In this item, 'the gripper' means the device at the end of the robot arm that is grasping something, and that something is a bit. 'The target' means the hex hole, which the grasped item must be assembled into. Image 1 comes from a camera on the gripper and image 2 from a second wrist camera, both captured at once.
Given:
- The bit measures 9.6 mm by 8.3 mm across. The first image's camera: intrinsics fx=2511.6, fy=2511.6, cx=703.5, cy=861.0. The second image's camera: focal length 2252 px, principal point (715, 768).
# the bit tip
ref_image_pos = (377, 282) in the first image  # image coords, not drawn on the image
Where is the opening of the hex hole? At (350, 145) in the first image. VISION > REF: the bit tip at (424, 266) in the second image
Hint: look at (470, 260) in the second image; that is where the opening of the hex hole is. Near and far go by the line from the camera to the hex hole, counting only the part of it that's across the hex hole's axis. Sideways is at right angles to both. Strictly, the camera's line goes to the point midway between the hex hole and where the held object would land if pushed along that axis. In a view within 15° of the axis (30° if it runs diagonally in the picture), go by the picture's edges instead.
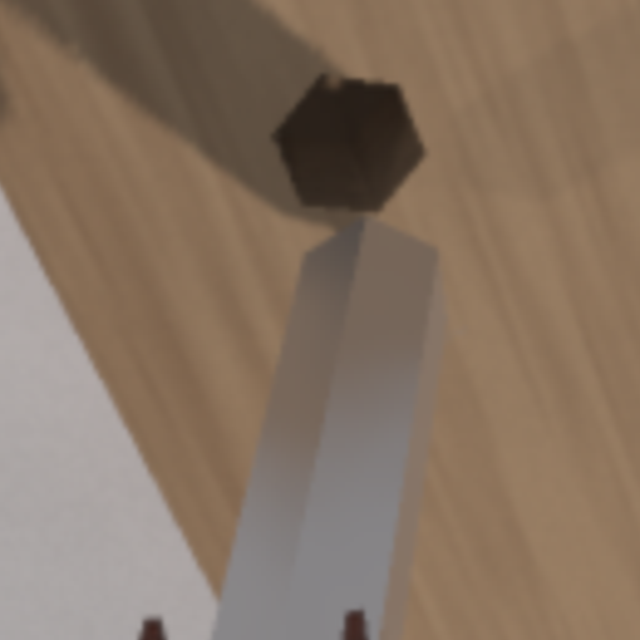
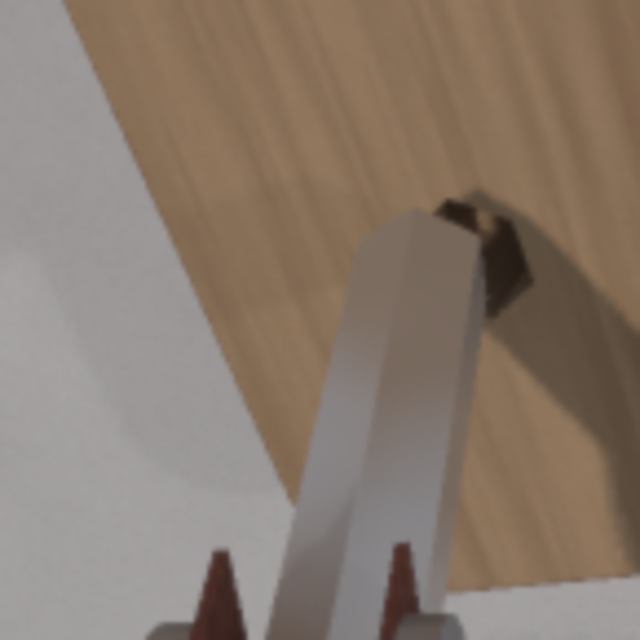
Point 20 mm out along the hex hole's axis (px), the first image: (406, 284)
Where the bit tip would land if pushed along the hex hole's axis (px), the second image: (470, 202)
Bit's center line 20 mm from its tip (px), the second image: (395, 418)
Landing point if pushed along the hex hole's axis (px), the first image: (351, 215)
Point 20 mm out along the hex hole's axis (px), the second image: (373, 399)

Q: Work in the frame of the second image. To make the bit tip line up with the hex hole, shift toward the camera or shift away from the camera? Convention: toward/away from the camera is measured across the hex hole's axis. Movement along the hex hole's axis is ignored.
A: Away

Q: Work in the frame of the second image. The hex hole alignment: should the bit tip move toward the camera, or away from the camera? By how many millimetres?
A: 4.1 mm away
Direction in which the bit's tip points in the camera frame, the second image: [-0.01, -0.65, 0.76]

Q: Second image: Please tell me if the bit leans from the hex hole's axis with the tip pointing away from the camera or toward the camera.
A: Away

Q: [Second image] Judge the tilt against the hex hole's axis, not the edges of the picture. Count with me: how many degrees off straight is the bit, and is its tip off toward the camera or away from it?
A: 9 degrees, away from the camera.

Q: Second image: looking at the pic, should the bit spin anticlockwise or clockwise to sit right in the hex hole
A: anticlockwise

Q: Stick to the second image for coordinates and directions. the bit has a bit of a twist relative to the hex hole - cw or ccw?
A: cw

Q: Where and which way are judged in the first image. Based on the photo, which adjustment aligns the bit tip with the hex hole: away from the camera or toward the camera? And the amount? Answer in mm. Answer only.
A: 4.5 mm toward

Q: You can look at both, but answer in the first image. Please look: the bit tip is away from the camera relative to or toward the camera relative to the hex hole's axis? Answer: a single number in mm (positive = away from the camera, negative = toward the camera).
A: +4.5
